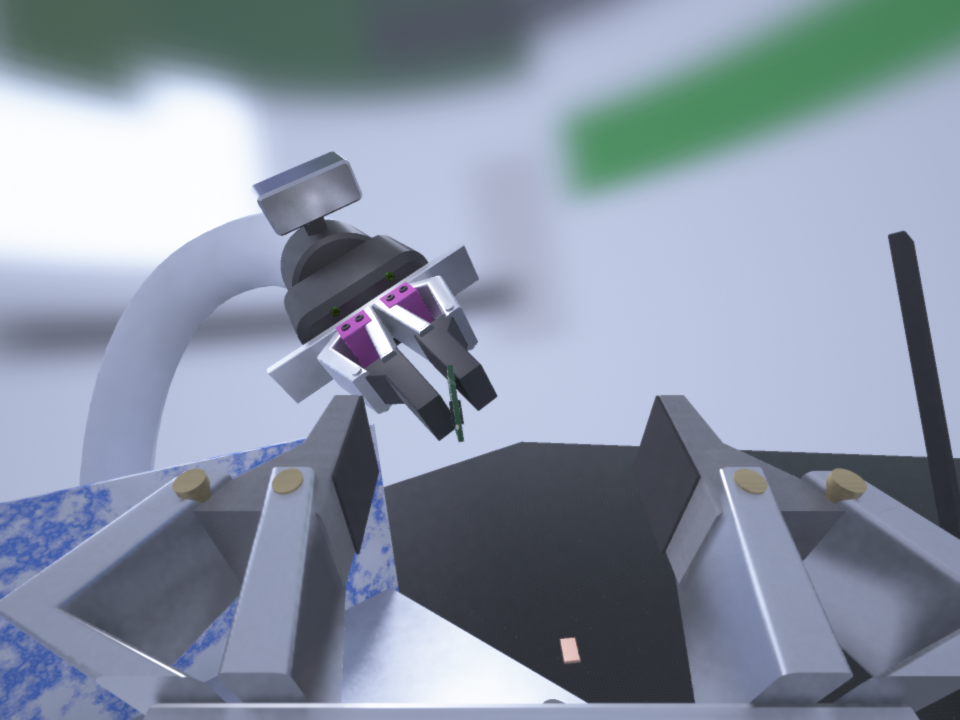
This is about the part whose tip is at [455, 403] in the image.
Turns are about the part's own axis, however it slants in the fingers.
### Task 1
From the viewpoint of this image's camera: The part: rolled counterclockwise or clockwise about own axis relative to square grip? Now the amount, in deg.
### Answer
Clockwise, 28°
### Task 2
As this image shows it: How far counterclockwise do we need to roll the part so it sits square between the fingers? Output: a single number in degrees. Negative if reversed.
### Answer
+28
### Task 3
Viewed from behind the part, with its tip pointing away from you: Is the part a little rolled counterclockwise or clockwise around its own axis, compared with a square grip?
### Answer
Counterclockwise
